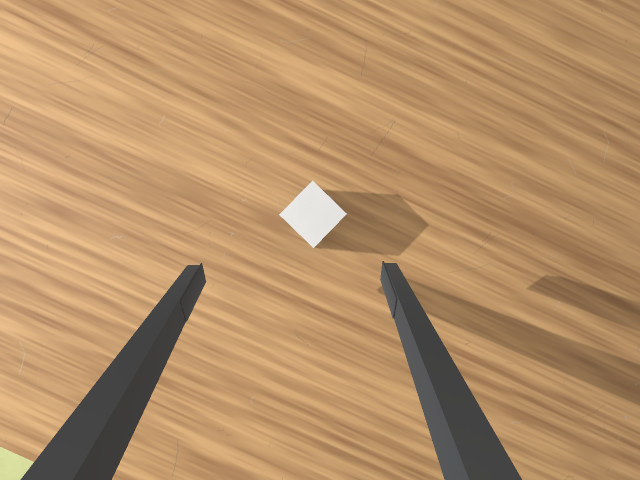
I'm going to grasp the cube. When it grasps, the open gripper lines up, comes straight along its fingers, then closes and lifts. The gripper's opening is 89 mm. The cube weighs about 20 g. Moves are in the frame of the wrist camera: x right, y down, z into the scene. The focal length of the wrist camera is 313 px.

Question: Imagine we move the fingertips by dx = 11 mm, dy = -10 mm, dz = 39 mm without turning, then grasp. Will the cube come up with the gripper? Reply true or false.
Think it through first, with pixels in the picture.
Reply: Open fingertips: (244, 249) and (385, 248)
Their height above the table: 14 mm
Way in: clear.
The fingers overlap it by 8 mm from their tips.
They only catch its edge, so the first finger pushes it aside.
Answer: false

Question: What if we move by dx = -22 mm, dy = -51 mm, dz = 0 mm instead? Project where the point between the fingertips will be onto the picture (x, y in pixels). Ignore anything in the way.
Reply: (250, 170)

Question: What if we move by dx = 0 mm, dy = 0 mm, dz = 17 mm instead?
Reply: (295, 268)

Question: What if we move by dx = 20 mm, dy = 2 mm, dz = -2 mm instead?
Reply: (333, 275)

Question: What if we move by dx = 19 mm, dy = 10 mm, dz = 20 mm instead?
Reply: (329, 286)
